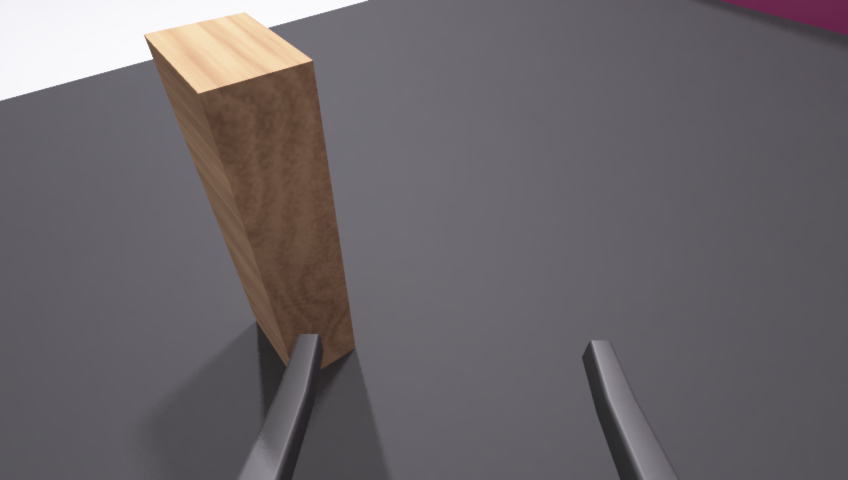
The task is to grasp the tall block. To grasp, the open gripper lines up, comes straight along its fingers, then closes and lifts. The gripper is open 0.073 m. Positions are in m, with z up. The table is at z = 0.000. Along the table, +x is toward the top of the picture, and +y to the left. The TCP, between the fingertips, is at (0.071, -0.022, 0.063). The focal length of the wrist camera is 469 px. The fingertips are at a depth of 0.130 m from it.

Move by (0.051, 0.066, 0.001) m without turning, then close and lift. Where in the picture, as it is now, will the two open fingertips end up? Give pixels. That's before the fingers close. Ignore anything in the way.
(152, 214) and (362, 219)

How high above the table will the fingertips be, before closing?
0.064 m

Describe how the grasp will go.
It's held firmly, and lifts cleanly.
